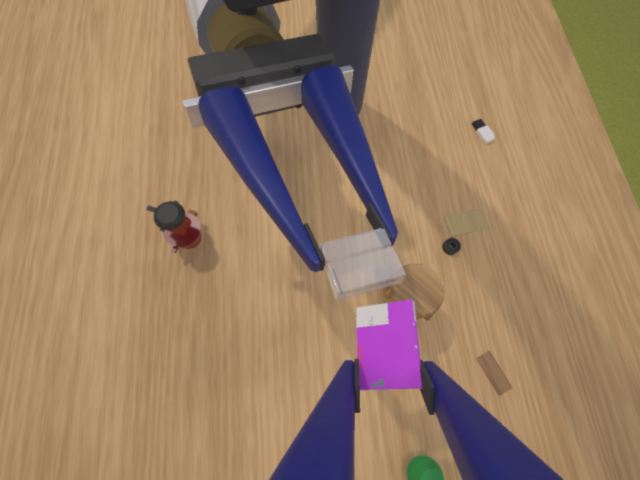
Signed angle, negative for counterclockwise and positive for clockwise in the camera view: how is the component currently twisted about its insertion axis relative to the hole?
-32°
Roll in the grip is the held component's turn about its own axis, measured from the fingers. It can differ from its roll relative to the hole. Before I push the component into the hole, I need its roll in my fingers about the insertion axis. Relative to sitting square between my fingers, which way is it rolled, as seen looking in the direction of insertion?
Counterclockwise
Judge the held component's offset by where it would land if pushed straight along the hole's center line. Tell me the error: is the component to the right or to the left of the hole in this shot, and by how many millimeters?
To the right, 2.3 millimeters
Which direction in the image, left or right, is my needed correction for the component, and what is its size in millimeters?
Left, 2.3 mm
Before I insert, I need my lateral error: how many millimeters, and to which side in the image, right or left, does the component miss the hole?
2.3 mm, right
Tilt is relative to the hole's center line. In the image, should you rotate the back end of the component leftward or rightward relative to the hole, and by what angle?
Rightward, 19°
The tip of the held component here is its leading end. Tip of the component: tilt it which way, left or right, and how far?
19° to the left
